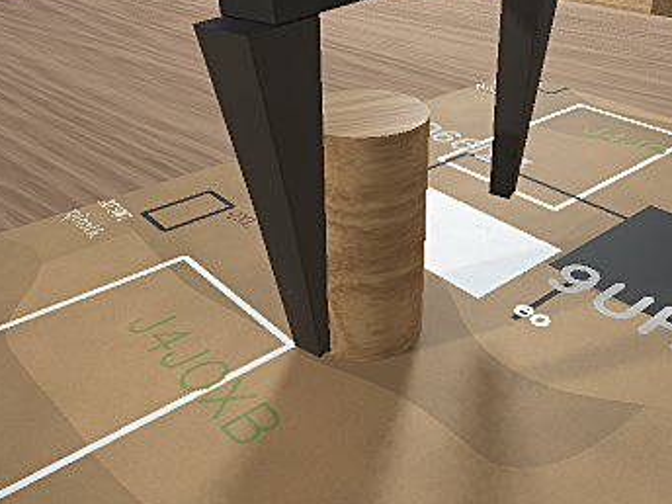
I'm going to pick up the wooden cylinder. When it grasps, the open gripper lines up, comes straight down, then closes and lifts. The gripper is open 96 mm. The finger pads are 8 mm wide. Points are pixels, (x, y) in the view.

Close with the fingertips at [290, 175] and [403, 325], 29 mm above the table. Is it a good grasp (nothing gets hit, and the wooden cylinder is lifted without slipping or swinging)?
Yes.
